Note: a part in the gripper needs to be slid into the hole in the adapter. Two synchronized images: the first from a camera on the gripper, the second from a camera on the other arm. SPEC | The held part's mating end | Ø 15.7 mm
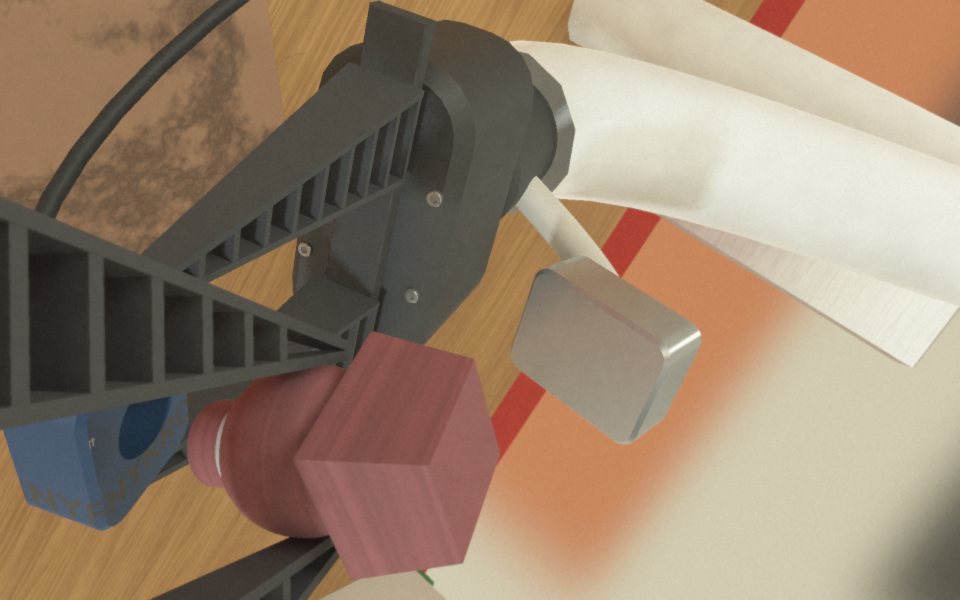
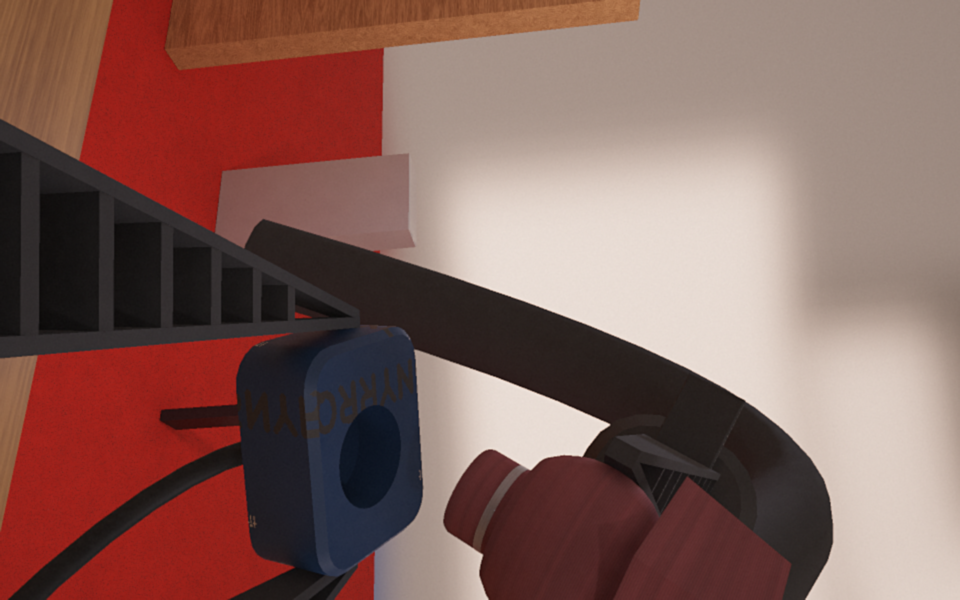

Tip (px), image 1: [215, 442]
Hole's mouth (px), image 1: [147, 414]
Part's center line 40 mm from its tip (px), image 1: [416, 455]
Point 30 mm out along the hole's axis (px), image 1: [292, 465]
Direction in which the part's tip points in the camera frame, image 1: [-0.94, 0.01, 0.34]
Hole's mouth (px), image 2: [371, 456]
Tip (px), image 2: [468, 488]
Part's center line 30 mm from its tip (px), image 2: [629, 586]
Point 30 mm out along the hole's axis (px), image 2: [528, 480]
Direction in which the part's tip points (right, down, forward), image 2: [-0.83, -0.41, 0.38]
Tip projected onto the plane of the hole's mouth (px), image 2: [387, 474]
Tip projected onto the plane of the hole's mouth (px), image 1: [131, 413]
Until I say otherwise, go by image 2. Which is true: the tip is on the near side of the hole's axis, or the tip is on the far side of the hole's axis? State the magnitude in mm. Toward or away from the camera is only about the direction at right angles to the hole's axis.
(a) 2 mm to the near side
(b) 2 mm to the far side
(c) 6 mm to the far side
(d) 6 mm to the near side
c
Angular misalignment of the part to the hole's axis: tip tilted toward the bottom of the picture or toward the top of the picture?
Up
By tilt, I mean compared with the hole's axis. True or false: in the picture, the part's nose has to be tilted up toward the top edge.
False
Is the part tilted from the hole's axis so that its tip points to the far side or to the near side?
Near side
